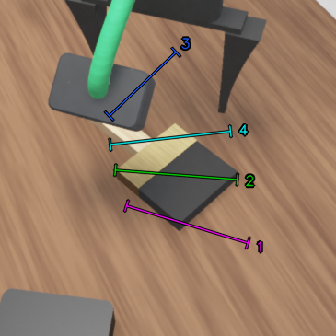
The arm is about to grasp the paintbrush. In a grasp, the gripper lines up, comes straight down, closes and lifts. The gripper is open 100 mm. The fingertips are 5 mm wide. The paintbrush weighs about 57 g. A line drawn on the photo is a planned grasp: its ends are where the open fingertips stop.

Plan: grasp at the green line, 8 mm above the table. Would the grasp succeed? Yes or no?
Yes
